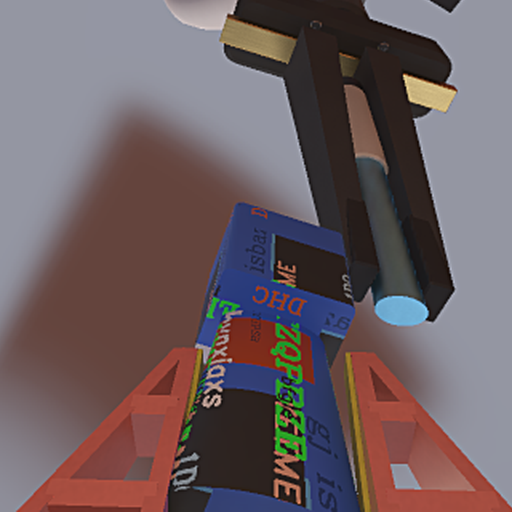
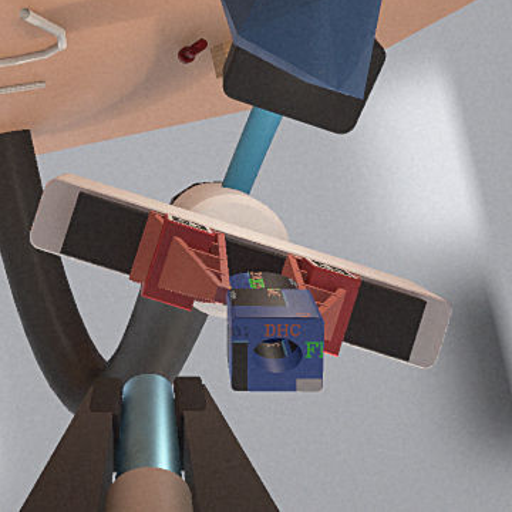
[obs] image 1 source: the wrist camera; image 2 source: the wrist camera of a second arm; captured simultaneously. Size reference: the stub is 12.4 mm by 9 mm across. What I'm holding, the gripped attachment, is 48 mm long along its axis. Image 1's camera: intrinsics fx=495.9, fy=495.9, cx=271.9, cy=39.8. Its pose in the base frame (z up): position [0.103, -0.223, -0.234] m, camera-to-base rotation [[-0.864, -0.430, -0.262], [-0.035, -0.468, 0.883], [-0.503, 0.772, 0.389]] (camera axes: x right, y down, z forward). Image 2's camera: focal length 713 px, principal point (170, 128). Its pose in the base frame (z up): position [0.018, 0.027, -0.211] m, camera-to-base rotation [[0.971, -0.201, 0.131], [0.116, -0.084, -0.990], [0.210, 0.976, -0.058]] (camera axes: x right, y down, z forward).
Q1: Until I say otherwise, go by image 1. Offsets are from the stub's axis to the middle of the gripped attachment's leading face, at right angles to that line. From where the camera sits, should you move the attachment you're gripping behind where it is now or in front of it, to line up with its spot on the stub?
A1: Behind

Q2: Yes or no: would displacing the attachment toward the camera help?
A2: No

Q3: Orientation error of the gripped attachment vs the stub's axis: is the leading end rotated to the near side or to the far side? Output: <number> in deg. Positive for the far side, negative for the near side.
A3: 9

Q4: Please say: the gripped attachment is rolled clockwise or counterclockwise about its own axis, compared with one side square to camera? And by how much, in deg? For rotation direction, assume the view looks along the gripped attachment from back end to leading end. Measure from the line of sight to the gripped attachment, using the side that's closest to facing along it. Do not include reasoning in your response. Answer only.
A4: Clockwise, 17°

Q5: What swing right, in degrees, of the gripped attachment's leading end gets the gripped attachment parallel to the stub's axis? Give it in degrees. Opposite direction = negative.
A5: 1

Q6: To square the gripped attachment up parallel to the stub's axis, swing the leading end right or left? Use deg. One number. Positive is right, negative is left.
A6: 1

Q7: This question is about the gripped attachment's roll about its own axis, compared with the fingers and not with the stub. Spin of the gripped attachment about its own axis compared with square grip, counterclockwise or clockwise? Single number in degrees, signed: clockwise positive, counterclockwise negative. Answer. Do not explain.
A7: 18
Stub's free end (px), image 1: (401, 311)
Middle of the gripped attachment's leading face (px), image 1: (275, 256)
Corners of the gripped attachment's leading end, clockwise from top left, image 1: (236, 199), (344, 233), (311, 310), (208, 278)
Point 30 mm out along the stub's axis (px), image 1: (440, 467)
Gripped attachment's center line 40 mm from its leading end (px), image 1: (268, 456)
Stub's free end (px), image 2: (148, 391)
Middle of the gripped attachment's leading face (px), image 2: (277, 355)
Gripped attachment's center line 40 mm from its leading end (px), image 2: (261, 296)
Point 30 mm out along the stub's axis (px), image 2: (147, 354)
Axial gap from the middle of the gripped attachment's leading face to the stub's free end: 2 mm
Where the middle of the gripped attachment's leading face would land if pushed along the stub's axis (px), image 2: (279, 357)
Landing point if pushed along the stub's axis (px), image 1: (275, 248)
